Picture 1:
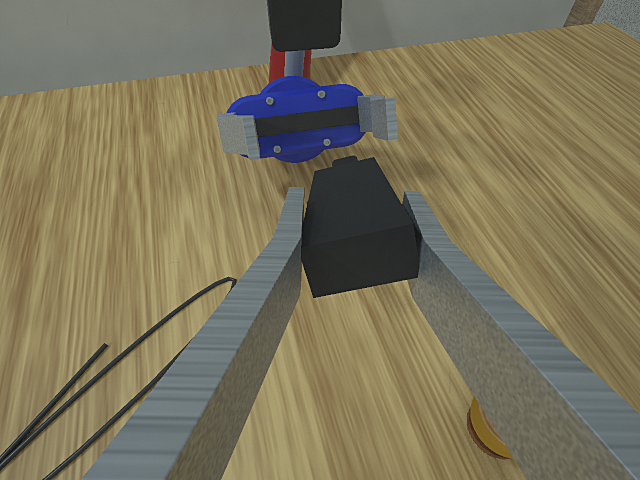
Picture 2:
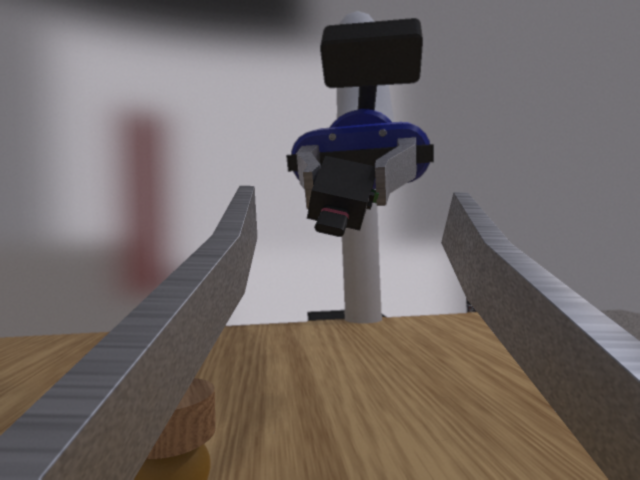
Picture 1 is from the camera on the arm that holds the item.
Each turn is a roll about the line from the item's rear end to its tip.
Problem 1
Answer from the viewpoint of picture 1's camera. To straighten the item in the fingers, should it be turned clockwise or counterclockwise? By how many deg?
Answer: clockwise, 16°
